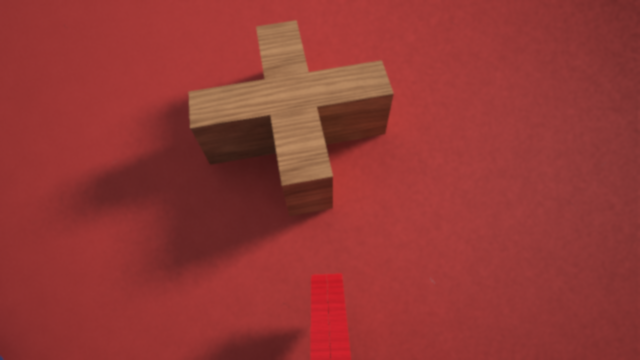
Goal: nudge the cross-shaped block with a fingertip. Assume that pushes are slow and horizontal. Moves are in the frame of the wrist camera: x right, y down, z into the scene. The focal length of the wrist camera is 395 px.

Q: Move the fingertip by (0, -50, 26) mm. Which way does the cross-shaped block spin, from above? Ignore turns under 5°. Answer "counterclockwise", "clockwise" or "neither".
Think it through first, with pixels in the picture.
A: The push goes from (327, 289) to (327, 161).
In the picture, it goes mostly up.
The center of mass is at (293, 114).
The push's line passes right of the center of mass.
Pushing up, right of the center of mass, turns it counterclockwise.
Answer: counterclockwise
